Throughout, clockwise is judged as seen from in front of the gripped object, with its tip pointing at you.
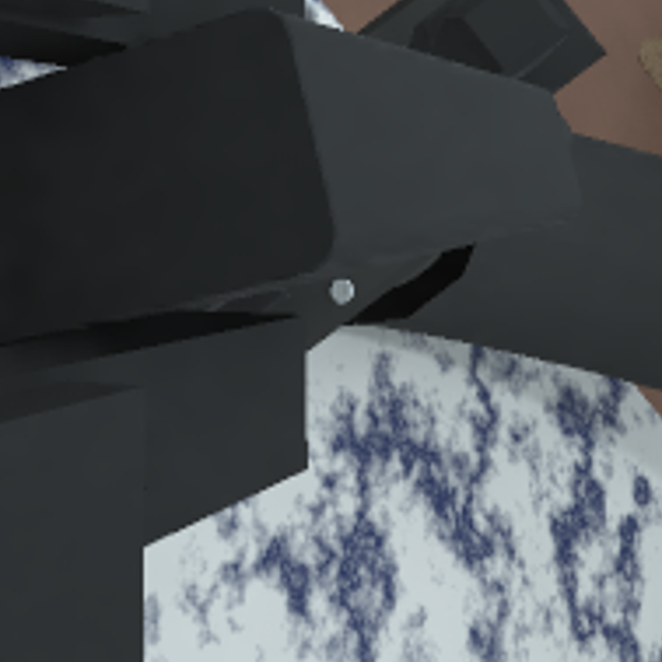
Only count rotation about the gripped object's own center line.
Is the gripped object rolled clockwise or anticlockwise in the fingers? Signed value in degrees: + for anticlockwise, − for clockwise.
-13

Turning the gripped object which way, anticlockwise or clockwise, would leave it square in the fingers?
Anticlockwise

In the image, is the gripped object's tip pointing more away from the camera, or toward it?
Away
